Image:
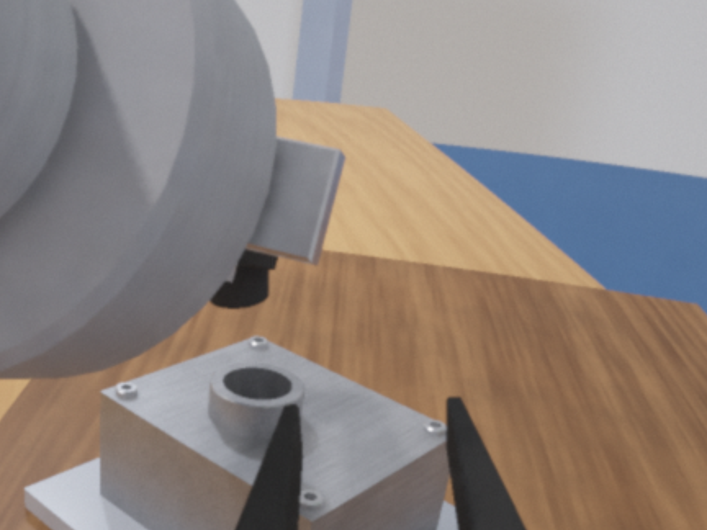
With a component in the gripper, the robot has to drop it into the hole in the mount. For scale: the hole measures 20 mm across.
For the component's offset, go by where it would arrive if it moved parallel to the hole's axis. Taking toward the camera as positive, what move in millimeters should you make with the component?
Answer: 2 mm
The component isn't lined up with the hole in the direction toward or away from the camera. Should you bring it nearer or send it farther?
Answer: Nearer
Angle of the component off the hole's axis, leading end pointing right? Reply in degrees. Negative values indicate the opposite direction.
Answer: 9
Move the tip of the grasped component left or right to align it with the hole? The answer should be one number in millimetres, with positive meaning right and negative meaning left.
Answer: 8
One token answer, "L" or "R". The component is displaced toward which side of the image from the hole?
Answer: L
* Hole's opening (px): [257, 383]
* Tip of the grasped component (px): [238, 295]
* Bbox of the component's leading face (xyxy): [208, 282, 269, 309]
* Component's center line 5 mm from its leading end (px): [237, 279]
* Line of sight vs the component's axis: 65°
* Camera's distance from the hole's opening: 25.6 cm
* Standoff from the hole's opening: 25 mm
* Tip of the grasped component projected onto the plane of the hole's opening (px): [231, 376]
